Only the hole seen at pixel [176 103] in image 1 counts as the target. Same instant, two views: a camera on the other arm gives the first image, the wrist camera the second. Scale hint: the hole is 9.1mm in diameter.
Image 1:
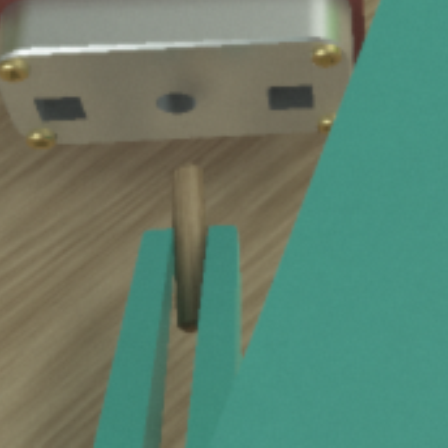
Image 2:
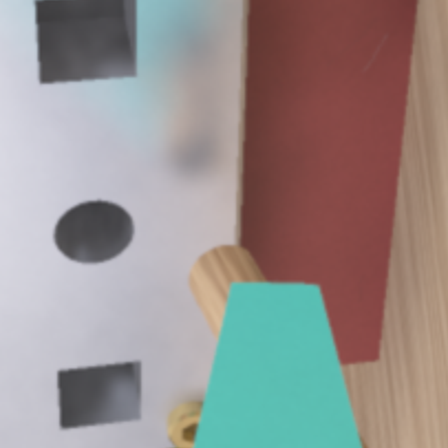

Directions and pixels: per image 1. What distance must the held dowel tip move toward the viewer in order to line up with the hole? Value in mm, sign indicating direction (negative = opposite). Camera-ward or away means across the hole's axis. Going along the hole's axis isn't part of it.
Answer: 12.1
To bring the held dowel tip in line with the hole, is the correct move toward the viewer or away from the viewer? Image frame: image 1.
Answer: Toward
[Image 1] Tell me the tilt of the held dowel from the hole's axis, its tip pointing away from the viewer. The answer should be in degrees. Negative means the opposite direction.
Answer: -8
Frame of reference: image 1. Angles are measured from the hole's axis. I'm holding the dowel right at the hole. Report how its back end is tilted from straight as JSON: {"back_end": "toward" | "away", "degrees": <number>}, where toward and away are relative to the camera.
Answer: {"back_end": "away", "degrees": 8}
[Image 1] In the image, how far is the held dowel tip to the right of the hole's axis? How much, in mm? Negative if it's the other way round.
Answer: 3.2
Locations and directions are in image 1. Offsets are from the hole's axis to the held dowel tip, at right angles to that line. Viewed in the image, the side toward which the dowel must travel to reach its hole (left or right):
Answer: Left
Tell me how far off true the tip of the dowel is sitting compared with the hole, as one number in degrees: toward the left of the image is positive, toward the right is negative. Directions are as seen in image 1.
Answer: 7°
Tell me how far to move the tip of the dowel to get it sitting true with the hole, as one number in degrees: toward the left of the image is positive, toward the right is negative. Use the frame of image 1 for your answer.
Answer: -7°
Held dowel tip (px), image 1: [186, 168]
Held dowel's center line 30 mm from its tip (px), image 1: [193, 304]
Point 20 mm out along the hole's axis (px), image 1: [170, 186]
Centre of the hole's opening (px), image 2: [94, 232]
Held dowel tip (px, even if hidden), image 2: [218, 268]
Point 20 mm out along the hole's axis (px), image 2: [112, 363]
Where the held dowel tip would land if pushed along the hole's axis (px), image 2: [203, 212]
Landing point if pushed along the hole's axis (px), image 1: [188, 130]
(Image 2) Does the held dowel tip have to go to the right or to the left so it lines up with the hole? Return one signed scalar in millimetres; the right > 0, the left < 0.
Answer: -12.5
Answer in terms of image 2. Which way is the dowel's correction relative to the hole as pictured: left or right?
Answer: Left
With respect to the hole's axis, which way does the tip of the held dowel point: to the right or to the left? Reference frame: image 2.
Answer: Left
